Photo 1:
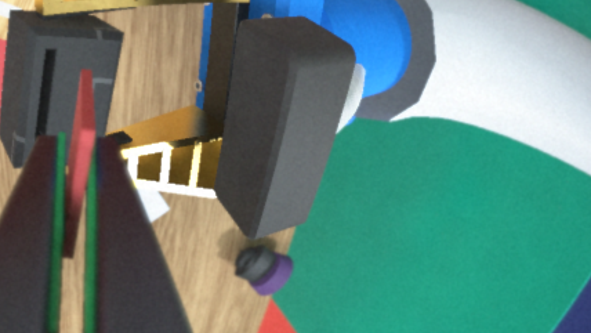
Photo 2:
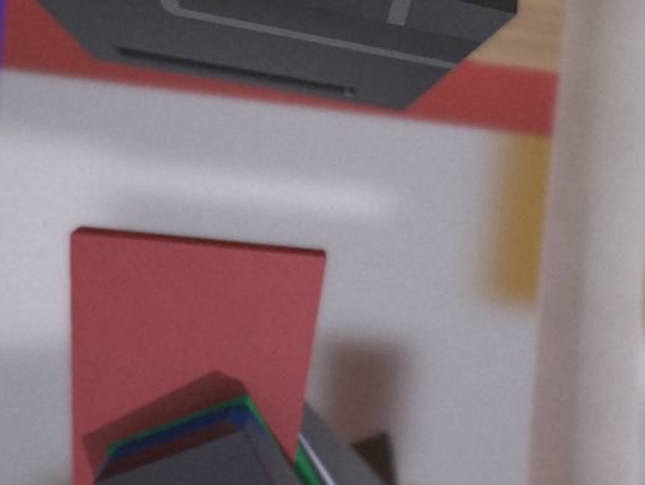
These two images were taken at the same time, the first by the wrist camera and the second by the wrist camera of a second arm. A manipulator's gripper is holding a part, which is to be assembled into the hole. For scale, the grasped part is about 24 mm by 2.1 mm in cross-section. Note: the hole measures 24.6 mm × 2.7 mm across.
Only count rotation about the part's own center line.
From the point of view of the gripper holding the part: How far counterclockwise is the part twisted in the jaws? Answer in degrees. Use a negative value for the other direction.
-6

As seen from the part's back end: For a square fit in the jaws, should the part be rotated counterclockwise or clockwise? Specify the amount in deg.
counterclockwise, 6°
